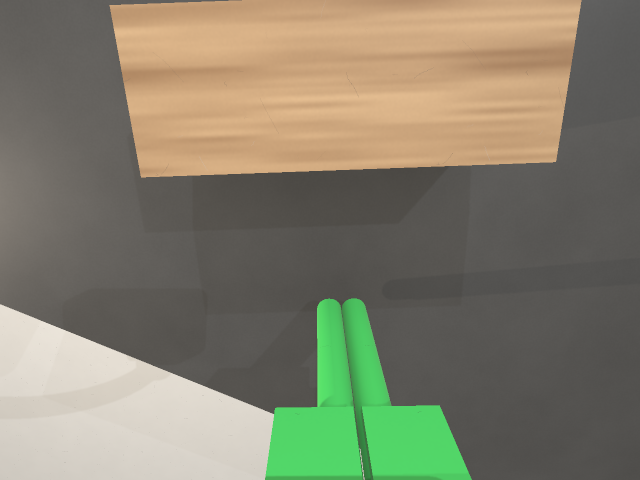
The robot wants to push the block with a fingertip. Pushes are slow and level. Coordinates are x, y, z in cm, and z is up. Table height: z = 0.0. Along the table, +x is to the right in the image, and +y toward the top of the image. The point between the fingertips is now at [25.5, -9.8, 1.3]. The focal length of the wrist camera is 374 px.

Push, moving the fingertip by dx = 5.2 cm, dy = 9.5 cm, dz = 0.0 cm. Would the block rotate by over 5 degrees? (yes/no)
yes

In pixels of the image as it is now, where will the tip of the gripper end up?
[493, 65]

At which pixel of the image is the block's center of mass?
[339, 95]

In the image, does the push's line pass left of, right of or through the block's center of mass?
Right of it

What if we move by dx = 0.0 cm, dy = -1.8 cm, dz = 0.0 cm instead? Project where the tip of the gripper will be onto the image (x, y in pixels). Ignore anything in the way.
[340, 344]
